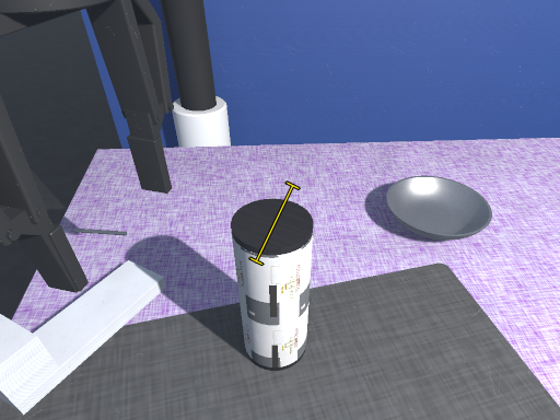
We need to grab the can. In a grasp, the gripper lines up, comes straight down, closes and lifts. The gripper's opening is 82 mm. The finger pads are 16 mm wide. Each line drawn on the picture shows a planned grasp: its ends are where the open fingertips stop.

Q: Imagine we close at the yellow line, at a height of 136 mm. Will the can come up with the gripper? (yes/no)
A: no
